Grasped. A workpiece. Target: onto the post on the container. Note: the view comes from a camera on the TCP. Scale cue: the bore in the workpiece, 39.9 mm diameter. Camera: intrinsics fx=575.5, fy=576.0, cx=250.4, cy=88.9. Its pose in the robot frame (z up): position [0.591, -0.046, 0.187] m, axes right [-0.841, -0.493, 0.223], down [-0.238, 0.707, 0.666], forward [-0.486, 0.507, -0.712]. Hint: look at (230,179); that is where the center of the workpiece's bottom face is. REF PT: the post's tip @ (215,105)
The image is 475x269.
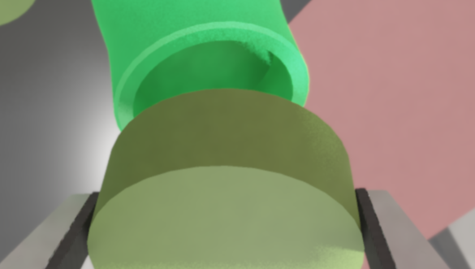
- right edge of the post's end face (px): (306,81)
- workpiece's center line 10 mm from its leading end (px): (227,225)
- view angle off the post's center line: 45°
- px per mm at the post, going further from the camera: 3.6
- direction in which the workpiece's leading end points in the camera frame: [0.01, -0.64, 0.77]
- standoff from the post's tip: 0.0152 m
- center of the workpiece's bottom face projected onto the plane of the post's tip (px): (215,120)
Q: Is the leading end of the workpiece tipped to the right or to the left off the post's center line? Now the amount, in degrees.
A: right, 13°
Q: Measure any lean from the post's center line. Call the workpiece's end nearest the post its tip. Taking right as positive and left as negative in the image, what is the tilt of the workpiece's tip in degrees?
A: 13°
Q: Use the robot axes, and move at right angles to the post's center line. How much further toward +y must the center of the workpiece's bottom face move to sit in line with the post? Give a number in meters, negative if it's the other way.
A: -0.0038
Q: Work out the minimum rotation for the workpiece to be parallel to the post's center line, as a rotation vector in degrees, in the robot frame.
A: [4, -13, 0]
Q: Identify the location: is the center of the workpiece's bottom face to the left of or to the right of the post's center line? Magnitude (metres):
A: left, 0.0008 m
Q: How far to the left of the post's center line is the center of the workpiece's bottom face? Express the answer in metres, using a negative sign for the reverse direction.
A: 0.0008
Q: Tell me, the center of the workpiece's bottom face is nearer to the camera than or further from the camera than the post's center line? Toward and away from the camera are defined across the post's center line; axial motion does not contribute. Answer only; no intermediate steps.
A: further
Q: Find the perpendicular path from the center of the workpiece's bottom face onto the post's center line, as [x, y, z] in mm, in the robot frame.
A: [2.0, -3.8, 0.0]
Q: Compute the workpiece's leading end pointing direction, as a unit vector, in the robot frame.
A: [-0.23, -0.07, -0.97]
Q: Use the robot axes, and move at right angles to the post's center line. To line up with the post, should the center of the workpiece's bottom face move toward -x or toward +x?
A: +x
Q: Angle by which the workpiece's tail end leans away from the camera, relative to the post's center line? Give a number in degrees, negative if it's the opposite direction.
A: -5
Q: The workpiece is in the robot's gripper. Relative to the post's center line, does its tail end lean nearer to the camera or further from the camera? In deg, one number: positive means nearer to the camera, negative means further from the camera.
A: 5
